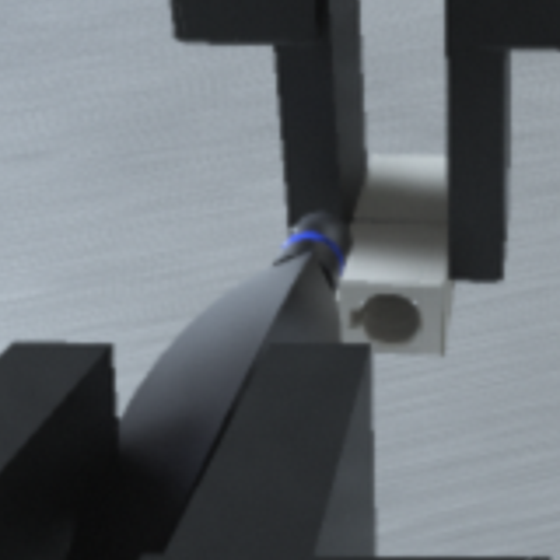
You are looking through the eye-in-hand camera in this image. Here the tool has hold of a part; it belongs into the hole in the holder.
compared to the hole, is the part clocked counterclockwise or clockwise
counterclockwise
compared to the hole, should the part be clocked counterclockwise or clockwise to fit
clockwise
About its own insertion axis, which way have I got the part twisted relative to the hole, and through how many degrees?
Counterclockwise, through 22 degrees.
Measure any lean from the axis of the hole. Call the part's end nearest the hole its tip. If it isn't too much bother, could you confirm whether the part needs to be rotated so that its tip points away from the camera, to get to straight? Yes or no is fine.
No
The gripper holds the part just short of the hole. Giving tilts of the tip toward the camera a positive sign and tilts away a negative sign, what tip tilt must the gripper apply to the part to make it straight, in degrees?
+14°
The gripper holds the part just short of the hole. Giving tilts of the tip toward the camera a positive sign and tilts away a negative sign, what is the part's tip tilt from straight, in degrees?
-14°
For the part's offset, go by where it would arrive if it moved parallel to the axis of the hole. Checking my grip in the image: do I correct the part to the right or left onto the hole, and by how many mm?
Right, 10.7 mm
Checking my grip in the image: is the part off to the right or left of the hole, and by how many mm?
Left, 10.7 mm
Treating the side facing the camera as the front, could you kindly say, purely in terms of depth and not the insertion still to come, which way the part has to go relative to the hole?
Toward the back
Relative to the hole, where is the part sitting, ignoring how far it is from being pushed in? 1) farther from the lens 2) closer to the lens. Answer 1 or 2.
2
